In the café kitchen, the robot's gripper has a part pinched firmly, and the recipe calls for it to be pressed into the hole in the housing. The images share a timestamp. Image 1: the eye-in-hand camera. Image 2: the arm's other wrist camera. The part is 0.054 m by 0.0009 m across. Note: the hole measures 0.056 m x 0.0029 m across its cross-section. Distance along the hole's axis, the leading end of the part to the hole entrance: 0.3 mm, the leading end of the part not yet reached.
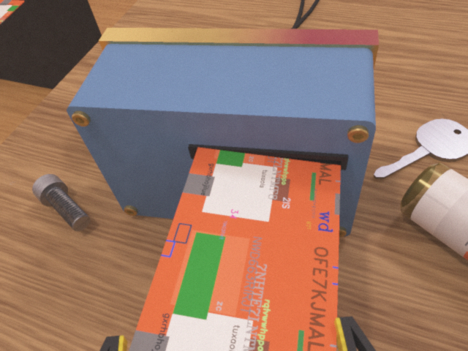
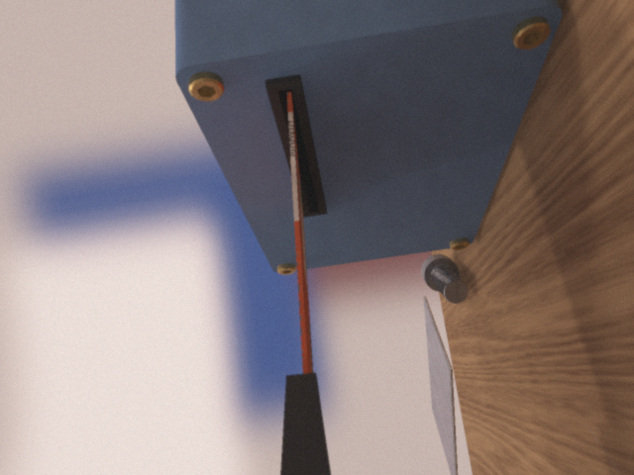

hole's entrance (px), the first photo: [265, 158]
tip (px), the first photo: [267, 156]
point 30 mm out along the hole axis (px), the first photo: [253, 225]
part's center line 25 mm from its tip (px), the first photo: [257, 209]
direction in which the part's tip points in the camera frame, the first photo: [0.19, -0.76, 0.63]
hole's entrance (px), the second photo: [302, 162]
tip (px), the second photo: [296, 162]
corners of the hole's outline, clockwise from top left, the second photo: [277, 91], [291, 88], [319, 211], [309, 213]
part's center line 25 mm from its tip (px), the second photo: [302, 254]
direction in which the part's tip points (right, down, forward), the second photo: [-0.07, -0.91, 0.40]
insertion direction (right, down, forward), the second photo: [-0.11, -0.91, 0.41]
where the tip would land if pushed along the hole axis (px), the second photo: [296, 161]
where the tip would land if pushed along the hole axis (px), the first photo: [267, 156]

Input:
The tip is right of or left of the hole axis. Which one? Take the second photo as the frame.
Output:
left

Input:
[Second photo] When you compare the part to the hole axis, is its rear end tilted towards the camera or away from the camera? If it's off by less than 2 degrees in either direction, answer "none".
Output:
none

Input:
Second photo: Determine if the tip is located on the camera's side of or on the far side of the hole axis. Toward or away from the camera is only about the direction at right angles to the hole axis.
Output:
camera's side

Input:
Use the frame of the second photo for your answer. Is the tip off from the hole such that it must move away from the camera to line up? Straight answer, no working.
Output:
yes

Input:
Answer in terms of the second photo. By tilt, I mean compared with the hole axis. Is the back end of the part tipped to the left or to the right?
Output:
left

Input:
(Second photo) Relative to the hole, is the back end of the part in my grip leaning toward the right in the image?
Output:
No

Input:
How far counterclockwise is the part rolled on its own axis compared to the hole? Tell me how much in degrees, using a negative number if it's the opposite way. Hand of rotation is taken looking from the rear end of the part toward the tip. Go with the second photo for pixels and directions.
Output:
-5
